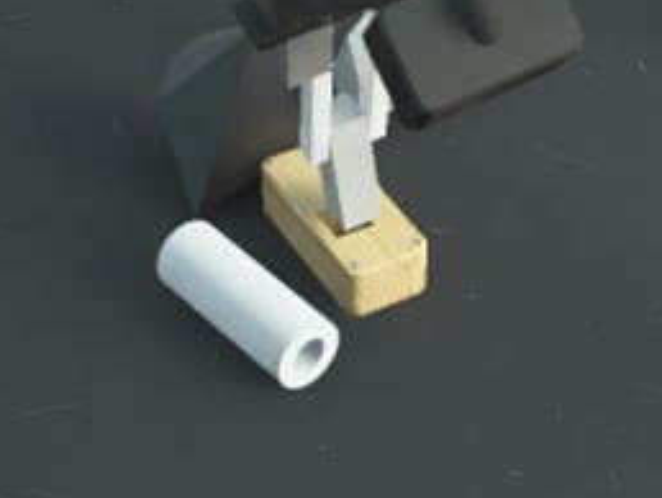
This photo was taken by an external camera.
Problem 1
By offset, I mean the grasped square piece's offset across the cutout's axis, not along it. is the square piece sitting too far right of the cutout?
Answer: yes
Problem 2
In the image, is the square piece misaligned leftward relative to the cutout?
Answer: No
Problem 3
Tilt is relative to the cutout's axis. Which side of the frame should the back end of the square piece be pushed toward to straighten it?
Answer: Right
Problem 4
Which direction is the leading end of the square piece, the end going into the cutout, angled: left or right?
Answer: right
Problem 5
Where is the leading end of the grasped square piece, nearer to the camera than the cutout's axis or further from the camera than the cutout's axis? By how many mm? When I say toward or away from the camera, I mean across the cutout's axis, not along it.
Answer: further, 2 mm
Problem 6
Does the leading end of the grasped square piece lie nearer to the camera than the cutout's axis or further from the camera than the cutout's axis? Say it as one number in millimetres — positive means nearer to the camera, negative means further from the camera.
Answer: -2
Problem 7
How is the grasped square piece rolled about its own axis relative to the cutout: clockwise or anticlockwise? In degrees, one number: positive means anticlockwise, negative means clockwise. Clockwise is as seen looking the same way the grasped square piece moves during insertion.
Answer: -1.6
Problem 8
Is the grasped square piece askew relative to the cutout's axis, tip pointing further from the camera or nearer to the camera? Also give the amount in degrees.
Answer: further, 0.7°
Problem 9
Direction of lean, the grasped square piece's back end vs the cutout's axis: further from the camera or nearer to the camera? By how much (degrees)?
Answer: nearer, 0.7°
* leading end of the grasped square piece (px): (354, 211)
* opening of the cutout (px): (344, 218)
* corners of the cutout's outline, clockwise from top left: (314, 212), (353, 199), (375, 224), (336, 238)
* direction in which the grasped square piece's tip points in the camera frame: [0.06, 0.57, 0.82]
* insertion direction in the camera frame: [-0.08, 0.59, 0.81]
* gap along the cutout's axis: 3 mm
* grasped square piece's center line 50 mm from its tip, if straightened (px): (354, 125)
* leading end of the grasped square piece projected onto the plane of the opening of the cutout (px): (354, 216)
